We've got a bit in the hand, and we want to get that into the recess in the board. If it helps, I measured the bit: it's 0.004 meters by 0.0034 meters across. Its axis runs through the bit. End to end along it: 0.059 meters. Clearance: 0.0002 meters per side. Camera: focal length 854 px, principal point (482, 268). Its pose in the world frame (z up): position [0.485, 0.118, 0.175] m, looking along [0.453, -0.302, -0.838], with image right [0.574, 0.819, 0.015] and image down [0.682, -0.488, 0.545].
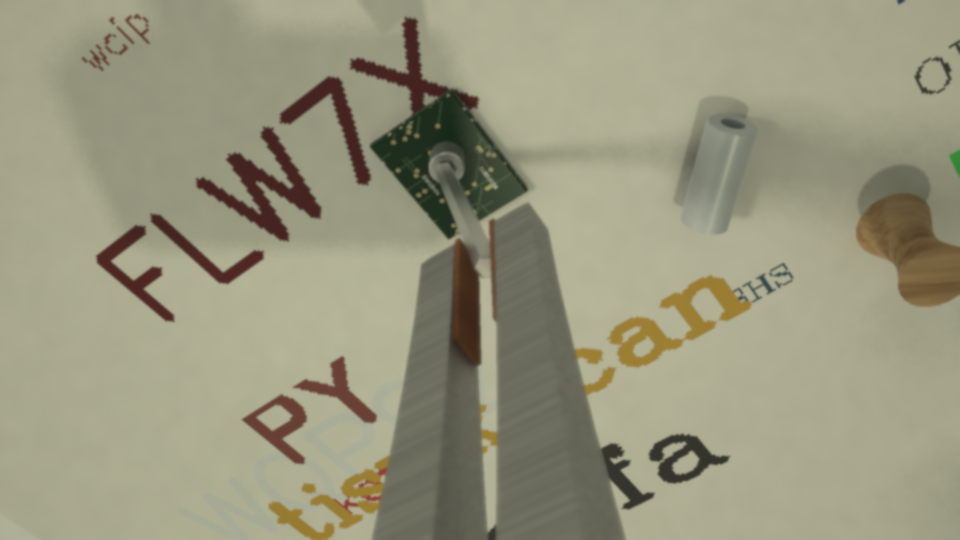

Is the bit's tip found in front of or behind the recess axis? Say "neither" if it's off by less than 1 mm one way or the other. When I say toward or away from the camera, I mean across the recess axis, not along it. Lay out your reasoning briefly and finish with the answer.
Tip at (444, 170), recess at (446, 169)
Gap along the axis ≈ 2.0 mm
Pushed straight in, it lands at (444, 166)
Its miss has a component of 2.5 px toward the viewer
Scale that way ≈ 4.18 px/mm
Offset = 2.5 / 4.18 = 0.6 mm
Answer: neither
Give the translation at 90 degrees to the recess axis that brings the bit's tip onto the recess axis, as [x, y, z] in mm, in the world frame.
[0.8, 0.0, 0.0]
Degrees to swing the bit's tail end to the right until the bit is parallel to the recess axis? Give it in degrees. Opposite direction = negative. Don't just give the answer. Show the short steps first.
Tip at (444, 170)
50 mm back along its center line: (478, 247)
If it were straight, that would be at (437, 306)
The difference has a component of 37.9 px to the right
At about 6.16 px/mm, that's 37.9 / 6.16 = 6.2 mm
Its tail end leans asin(6.2 / 50) = 7° that way, so its tip points to the left
Answer: -7
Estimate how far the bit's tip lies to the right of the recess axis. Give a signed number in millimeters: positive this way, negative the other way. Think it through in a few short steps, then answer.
Tip at (444, 170), recess at (446, 169)
Gap along the axis ≈ 2.0 mm
Pushed straight in, it lands at (444, 166)
Its miss has a component of 2.3 px to the left
Scale that way ≈ 4.63 px/mm
Offset = 2.3 / 4.63 = 0.5 mm
Answer: -0.5
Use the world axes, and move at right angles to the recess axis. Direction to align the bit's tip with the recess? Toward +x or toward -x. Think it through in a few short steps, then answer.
Move to the right ≈ 0.5 mm, along [0.63, 0.78, 0.00]
Move away from the viewer ≈ 0.6 mm, along [0.78, -0.63, 0.00]
x: 0.5 × 0.63 + 0.6 × 0.78 = 0.8 mm
Answer: +x
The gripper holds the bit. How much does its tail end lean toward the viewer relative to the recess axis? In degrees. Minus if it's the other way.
13
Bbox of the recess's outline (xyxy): [436, 160, 456, 177]
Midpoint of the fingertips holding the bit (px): (483, 241)
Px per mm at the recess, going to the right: 4.6
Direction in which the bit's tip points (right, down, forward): [-0.15, -0.35, 0.92]
